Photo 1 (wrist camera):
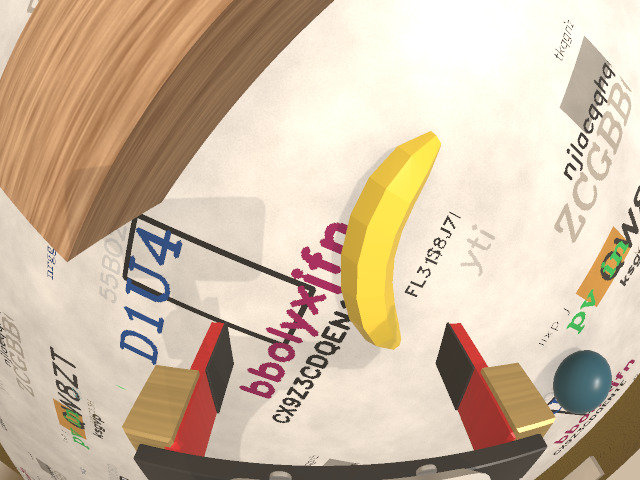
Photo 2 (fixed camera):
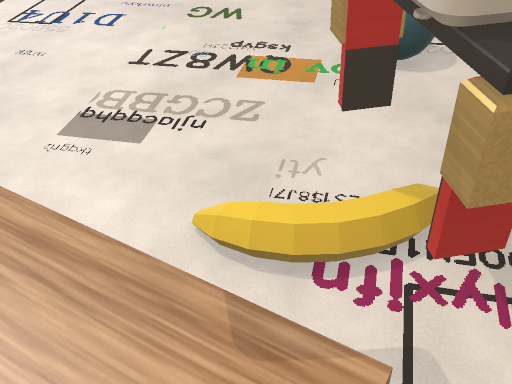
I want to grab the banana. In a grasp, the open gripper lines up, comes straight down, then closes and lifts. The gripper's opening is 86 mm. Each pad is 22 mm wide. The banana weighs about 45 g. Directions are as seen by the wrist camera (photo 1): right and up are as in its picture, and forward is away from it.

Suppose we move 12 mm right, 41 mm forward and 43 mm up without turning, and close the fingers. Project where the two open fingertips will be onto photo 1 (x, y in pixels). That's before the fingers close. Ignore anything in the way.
(273, 237) and (437, 240)

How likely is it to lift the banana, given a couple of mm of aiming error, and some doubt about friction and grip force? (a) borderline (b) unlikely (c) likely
c
